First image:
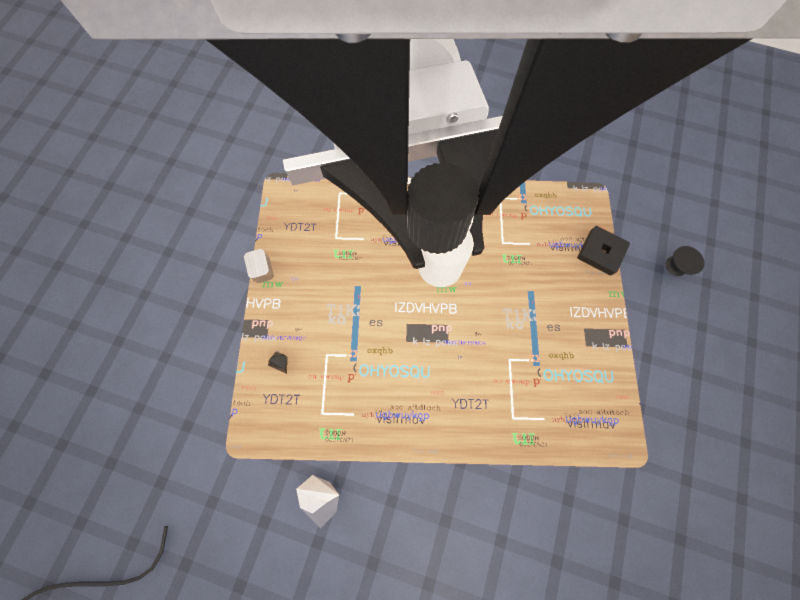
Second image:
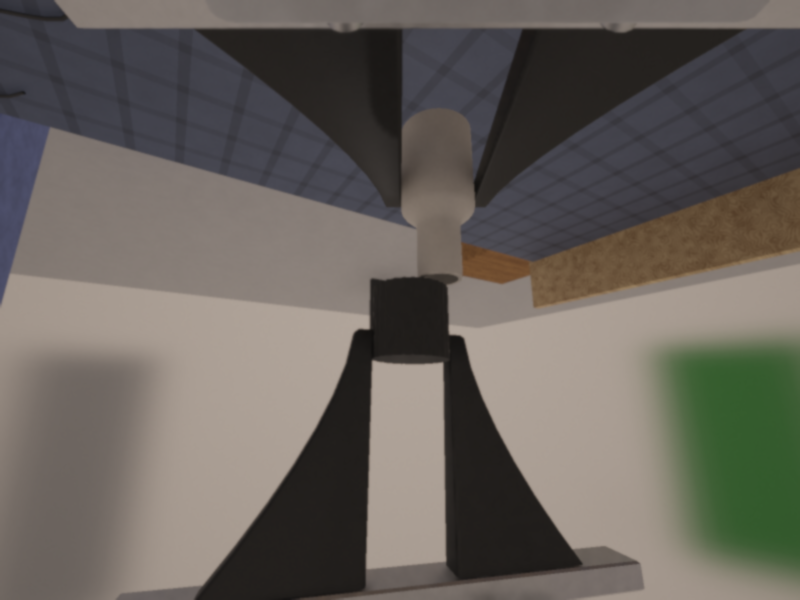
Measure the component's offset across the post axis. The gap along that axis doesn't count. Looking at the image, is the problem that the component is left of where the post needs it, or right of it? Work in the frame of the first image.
It's left of it.

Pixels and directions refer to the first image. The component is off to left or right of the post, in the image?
Left

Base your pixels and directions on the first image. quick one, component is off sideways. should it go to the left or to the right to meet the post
to the right

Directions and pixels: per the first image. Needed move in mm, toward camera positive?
-6.2 mm

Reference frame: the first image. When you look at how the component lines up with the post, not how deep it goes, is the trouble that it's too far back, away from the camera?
No

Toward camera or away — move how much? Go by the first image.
6.2 mm away from the camera.
